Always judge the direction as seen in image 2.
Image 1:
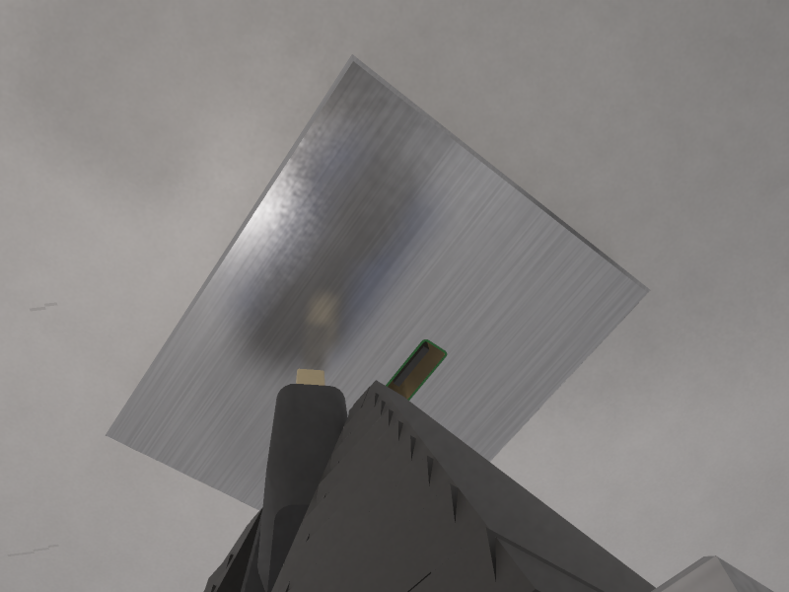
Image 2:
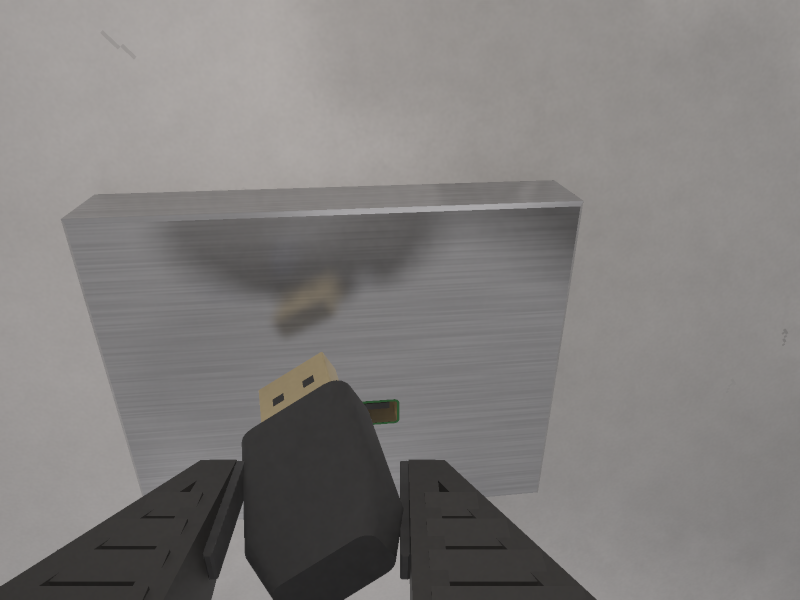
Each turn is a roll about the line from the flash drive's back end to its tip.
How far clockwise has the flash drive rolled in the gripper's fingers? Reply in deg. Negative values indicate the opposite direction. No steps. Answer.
-28

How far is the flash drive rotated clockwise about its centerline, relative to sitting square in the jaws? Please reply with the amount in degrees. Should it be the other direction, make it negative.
-28
